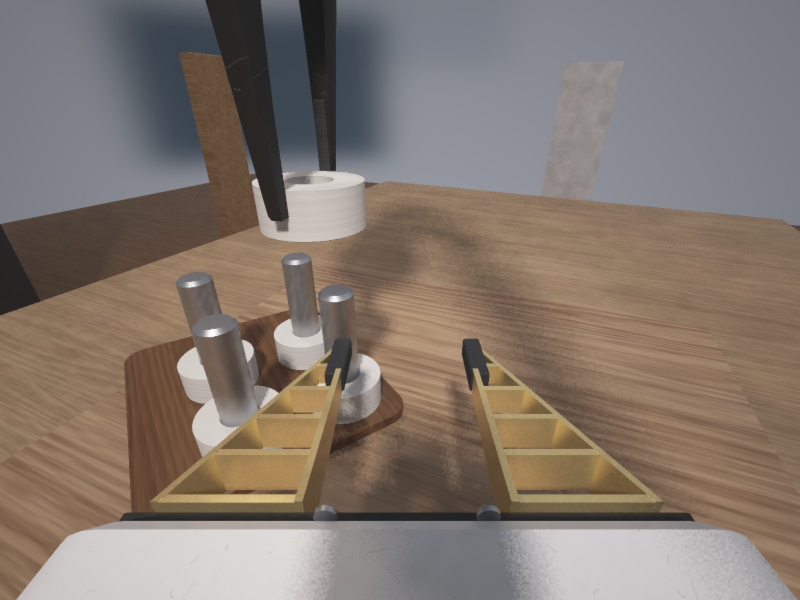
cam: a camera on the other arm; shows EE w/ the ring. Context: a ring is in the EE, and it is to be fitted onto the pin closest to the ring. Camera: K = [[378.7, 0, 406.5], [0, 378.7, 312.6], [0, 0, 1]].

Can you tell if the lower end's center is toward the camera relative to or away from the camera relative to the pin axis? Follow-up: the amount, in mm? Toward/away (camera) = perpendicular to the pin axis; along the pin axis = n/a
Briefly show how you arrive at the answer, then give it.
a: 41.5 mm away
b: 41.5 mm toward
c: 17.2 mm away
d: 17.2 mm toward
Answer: Lower end at (314, 226), pin at (335, 290)
Gap along the axis ≈ 36.7 mm
Pushed straight on, it lands at (324, 307)
Its miss has a component of 16.7 px toward the camera
Scale that way ≈ 0.97 px/mm
Offset = 16.7 / 0.97 = 17.2 mm
=> d
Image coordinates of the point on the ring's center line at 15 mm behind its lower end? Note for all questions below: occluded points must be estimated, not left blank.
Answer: (310, 186)
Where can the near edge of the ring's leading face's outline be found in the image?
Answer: (315, 242)
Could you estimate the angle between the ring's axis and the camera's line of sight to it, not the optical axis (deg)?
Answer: 74°
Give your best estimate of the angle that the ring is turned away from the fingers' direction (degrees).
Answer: 0°
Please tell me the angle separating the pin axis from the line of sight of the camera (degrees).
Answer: 65°
